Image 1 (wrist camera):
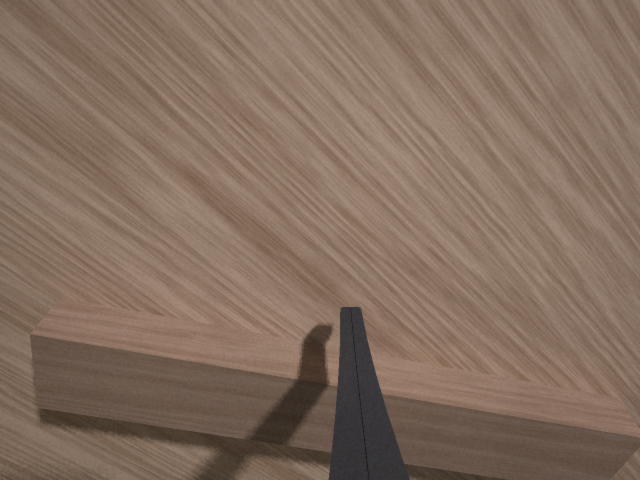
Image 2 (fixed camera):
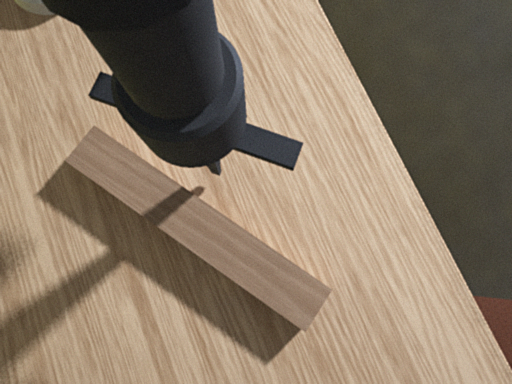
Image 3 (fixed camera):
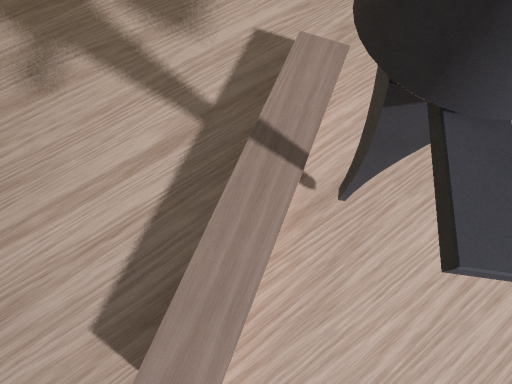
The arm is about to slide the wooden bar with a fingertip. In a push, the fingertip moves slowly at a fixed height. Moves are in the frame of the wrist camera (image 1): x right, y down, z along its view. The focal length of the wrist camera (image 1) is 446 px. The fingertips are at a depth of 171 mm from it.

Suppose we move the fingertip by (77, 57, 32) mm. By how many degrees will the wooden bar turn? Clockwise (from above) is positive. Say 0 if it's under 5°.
8

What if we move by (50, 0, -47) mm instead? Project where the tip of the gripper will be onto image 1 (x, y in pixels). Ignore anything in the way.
(540, 337)
